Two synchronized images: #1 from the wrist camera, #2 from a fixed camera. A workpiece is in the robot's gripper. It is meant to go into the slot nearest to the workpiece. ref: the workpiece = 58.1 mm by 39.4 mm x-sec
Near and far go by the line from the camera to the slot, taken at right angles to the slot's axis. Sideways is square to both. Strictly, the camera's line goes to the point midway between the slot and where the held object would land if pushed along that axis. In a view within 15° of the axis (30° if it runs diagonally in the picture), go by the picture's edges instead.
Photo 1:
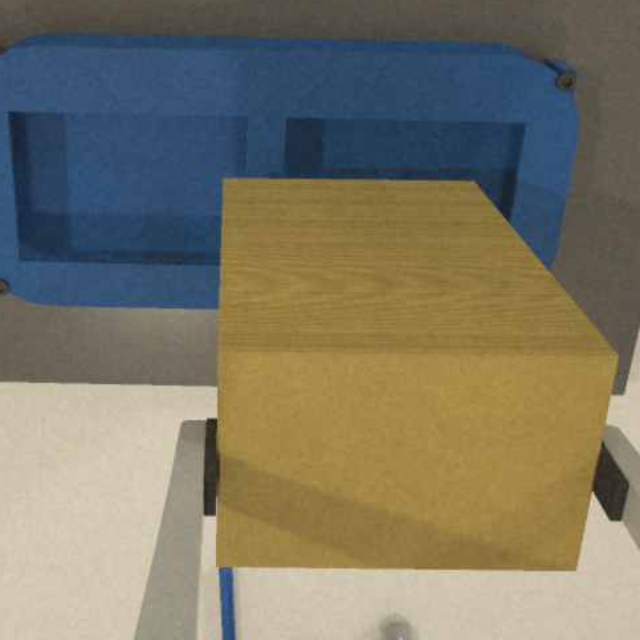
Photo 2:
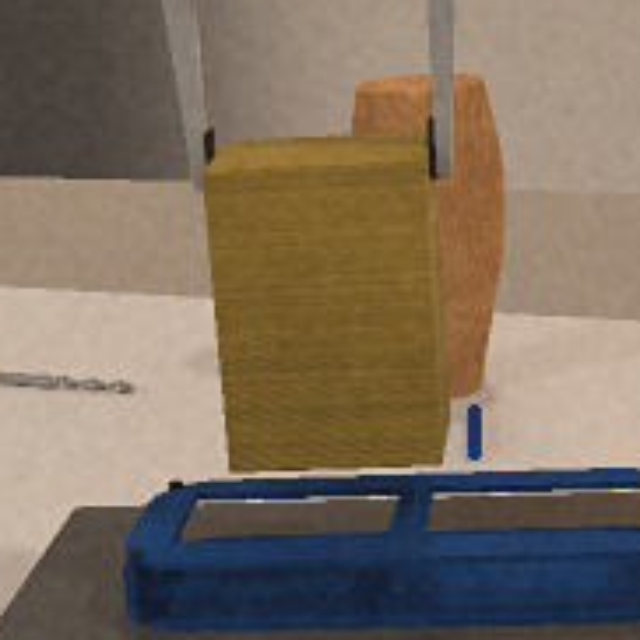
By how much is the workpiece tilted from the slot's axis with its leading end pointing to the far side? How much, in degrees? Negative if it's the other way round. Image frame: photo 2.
1
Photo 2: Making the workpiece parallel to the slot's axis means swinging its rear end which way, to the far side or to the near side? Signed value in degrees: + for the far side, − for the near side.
1
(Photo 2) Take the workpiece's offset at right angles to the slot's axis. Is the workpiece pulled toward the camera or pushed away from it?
pushed
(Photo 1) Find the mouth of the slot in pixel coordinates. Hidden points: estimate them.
(398, 197)
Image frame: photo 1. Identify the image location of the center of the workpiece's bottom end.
(343, 257)
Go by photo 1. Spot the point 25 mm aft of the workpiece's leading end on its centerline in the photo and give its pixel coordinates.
(356, 302)
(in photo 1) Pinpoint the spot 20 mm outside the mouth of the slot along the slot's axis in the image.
(413, 227)
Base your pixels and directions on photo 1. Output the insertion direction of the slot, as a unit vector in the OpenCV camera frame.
[0.01, -0.39, 0.92]
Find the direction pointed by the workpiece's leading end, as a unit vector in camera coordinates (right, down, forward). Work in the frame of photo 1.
[0.01, -0.37, 0.93]
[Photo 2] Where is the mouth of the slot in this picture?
(288, 514)
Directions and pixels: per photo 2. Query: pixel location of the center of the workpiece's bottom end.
(342, 446)
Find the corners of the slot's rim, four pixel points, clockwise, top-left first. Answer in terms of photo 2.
(197, 494), (400, 488), (387, 536), (171, 542)
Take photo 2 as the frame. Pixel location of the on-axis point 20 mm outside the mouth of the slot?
(282, 446)
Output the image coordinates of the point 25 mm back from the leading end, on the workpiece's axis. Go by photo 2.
(336, 360)
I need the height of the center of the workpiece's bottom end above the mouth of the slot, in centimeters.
1.6
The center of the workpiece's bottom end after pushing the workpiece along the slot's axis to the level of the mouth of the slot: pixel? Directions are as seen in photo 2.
(346, 502)
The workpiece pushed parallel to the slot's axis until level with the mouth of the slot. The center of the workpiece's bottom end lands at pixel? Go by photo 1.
(335, 231)
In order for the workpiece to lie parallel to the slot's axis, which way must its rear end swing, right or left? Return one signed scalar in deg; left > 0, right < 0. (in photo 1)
0
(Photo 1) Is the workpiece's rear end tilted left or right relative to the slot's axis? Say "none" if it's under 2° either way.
none
